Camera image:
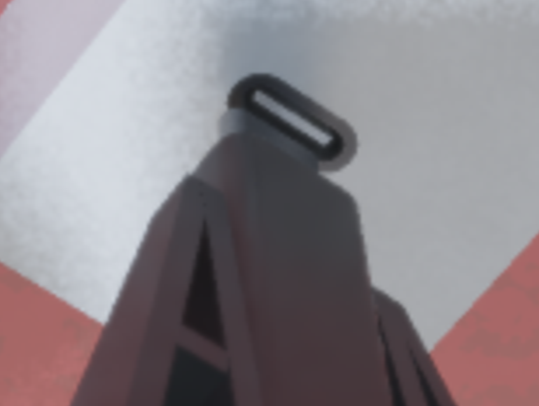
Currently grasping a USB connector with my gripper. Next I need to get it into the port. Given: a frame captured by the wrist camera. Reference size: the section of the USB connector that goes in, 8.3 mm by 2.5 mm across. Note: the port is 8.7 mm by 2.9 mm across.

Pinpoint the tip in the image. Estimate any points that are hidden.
(268, 141)
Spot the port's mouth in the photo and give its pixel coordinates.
(292, 123)
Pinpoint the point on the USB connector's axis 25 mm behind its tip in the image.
(289, 357)
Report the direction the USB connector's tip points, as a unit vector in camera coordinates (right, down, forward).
[0.01, -0.34, 0.94]
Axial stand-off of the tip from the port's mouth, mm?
1 mm
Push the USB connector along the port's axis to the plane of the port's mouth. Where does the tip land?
(267, 133)
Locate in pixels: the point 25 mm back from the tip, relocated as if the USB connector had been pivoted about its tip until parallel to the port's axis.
(289, 357)
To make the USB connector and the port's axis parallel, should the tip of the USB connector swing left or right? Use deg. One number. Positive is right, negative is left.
0
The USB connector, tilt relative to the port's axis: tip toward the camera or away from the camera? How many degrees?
0 degrees
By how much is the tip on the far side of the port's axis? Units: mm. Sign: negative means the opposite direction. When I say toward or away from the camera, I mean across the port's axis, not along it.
1
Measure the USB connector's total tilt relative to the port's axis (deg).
0 degrees
